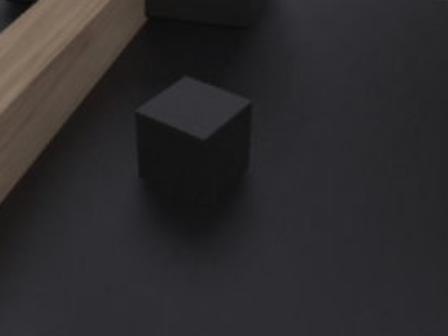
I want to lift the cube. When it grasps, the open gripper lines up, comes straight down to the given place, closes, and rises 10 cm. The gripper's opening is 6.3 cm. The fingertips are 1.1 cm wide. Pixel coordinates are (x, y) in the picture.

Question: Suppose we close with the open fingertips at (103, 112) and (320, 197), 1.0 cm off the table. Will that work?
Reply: Yes.
